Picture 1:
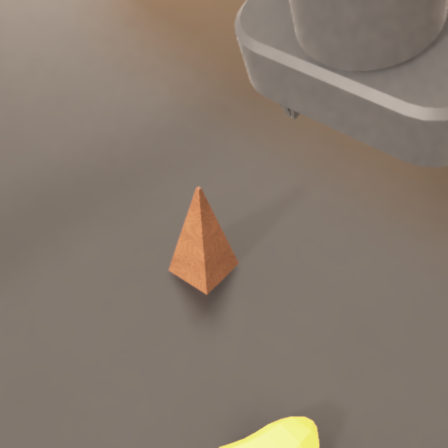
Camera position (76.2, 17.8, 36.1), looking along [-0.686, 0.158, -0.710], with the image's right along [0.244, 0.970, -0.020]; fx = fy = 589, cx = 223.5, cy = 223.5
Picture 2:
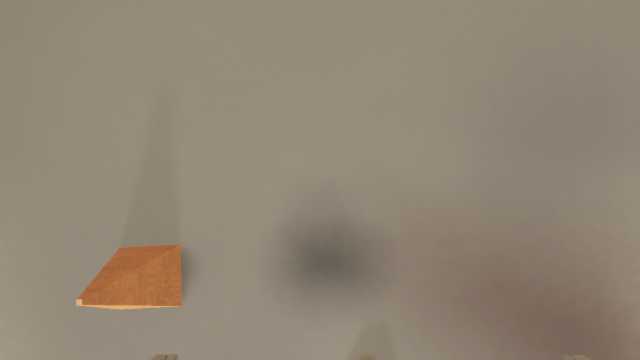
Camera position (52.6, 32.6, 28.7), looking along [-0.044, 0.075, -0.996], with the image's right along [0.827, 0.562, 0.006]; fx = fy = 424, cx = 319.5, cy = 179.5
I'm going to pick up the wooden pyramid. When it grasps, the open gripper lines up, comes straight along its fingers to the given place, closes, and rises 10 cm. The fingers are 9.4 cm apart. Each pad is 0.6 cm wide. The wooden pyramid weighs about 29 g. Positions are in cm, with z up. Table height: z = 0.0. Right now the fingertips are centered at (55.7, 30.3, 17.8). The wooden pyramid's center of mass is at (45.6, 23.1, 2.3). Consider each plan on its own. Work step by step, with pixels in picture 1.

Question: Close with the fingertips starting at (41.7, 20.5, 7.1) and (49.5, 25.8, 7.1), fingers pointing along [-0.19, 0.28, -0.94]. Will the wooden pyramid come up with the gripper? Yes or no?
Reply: Open fingertips: (155, 174) and (250, 232)
Their height above the table: 7.1 cm
Way in: clear.
The fingers overlap it by 1.4 cm from their tips.
Width at the pads: 0.8 cm
Once gripped, the pads press on it about 15° from head-on.
Weight: about 29 g
Center of mass: (202, 247)
The pads can hold that.
Answer: Yes

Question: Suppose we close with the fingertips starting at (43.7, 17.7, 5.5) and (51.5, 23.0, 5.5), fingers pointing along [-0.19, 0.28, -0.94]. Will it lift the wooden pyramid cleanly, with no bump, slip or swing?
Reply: Open fingertips: (125, 213) and (218, 277)
Their height above the table: 5.5 cm
Way in: clear.
Between the pads: nothing. They close 2.6 cm to the side of it.
Answer: No.

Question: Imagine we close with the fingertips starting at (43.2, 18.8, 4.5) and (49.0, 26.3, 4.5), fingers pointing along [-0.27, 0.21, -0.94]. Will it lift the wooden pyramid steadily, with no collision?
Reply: Open fingertips: (140, 217) and (254, 251)
Their height above the table: 4.5 cm
Way in: clear.
The fingers overlap it by 1.3 cm from their tips.
Width at the pads: 2.0 cm
Once gripped, the pads press on it about 20° from head-on.
Weight: about 29 g
Center of mass: (202, 247)
The pads can hold that.
Answer: Yes.

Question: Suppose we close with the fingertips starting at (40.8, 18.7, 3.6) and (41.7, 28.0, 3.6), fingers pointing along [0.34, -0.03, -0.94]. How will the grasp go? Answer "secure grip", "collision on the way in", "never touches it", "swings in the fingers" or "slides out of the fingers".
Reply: Open fingertips: (135, 204) and (250, 191)
Their height above the table: 3.6 cm
Way in: clear.
Between the pads: nothing. They close 3.0 cm to the side of it.
Answer: never touches it

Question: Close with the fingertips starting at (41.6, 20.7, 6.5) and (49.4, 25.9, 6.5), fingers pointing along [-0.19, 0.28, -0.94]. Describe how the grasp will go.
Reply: Open fingertips: (157, 178) and (251, 236)
Their height above the table: 6.5 cm
Way in: clear.
The fingers overlap it by 1.9 cm from their tips.
Width at the pads: 1.1 cm
Once gripped, the pads press on it about 15° from head-on.
Weight: about 29 g
Center of mass: (202, 247)
The pads can hold that.
Answer: It's held firmly, and lifts cleanly.

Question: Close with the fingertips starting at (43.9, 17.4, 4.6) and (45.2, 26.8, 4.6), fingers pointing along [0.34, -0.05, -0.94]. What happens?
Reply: Open fingertips: (123, 225) and (246, 214)
Their height above the table: 4.6 cm
Way in: clear.
The fingers overlap it by 1.1 cm from their tips.
They meet a corner or a slope.
That's too steep for friction to hold.
Answer: It slips out as the fingers close.

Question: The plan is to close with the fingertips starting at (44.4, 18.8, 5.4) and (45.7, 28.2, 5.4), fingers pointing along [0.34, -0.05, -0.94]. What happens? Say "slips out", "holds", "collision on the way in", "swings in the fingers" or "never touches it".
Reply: Open fingertips: (141, 219) and (266, 208)
Their height above the table: 5.4 cm
Way in: clear.
The fingers overlap it by 1.1 cm from their tips.
They meet a corner or a slope.
That's too steep for friction to hold.
Answer: slips out
